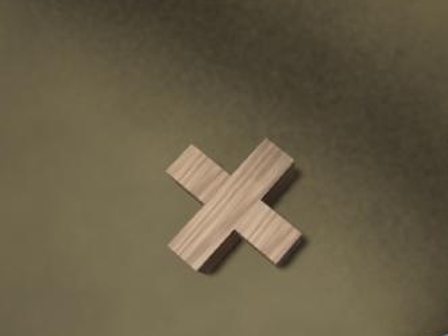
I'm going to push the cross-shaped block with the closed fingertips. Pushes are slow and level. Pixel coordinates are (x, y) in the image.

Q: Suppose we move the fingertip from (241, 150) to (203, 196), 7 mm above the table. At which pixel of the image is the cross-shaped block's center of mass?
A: (235, 208)

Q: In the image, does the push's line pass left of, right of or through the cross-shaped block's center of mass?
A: Left of it

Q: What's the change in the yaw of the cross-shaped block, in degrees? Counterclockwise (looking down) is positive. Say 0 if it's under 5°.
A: 28
